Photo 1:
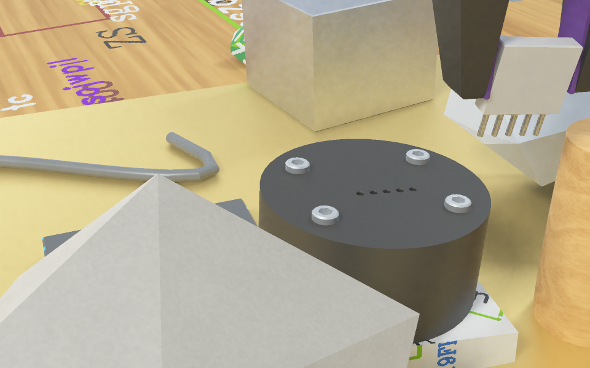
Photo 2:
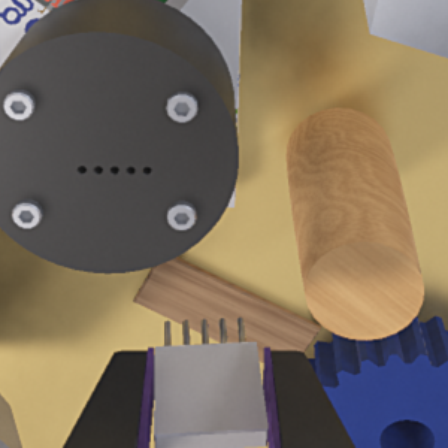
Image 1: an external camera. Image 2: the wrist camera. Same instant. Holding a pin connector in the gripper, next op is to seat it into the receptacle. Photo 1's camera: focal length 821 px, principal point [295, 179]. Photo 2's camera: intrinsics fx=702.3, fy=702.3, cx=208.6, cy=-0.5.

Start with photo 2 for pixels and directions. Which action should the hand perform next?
Tilt the pin connector's rear end 4° to the left and 8° nearer to the camera, pivoting on its leading end. Move the pin connector 21.4 mm to the left and 16.7 mm nearer to the camera. Then guide it straight in.
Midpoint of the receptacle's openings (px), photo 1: [386, 191]
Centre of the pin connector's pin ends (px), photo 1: [507, 134]
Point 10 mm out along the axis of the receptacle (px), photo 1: [390, 155]
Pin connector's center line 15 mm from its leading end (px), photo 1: [528, 75]
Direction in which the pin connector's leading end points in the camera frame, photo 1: [-0.14, 0.81, 0.57]
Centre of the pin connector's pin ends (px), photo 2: [204, 321]
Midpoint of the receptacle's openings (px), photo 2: [114, 170]
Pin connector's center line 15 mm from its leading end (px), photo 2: [208, 394]
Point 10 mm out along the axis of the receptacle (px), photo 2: [108, 197]
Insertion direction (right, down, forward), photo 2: [0.00, -0.30, 0.95]
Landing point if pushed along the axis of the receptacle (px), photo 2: [204, 246]
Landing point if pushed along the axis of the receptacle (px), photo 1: [491, 222]
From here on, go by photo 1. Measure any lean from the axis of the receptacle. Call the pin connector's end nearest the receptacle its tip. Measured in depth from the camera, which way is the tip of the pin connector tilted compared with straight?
Away from the camera
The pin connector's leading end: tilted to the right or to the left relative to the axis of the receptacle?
Left
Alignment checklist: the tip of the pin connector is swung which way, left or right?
left
